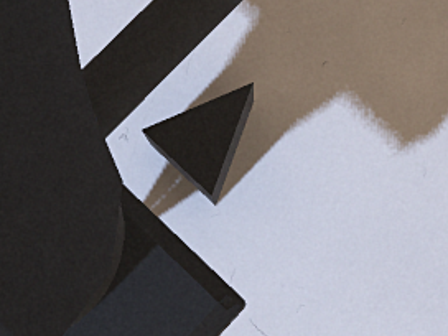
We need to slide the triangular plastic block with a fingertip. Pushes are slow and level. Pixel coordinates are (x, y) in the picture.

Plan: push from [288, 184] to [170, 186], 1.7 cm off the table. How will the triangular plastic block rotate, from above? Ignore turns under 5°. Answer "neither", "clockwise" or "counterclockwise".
clockwise
